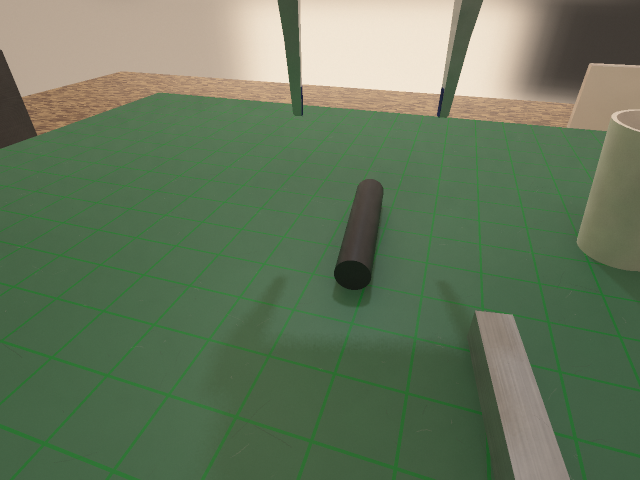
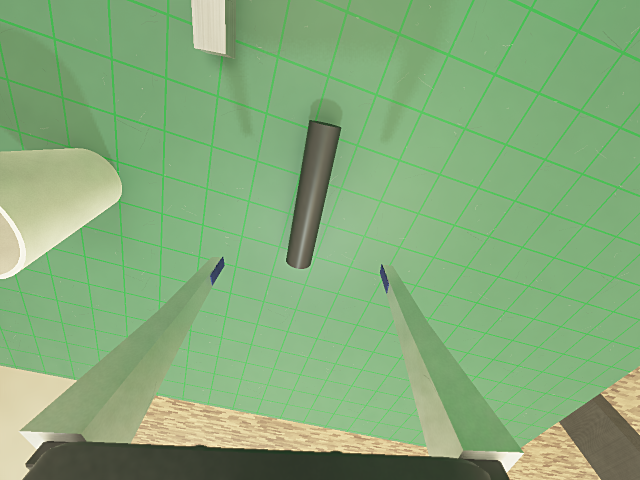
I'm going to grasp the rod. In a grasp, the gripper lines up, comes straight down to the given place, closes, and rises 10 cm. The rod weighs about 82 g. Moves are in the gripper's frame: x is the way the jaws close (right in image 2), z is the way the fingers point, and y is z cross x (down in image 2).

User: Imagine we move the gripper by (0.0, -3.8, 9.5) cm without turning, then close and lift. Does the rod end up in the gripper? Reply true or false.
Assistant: true

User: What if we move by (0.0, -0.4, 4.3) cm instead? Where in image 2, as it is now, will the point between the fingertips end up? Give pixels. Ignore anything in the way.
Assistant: (306, 230)

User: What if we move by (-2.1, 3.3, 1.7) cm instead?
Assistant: (276, 286)

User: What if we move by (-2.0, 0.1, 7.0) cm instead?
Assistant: (286, 221)

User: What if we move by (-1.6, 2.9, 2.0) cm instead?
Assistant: (284, 279)

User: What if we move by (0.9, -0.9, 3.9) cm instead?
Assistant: (317, 227)

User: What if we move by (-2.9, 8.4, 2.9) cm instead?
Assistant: (272, 320)

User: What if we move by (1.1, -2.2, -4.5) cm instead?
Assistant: (317, 279)

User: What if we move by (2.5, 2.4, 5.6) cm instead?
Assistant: (333, 253)
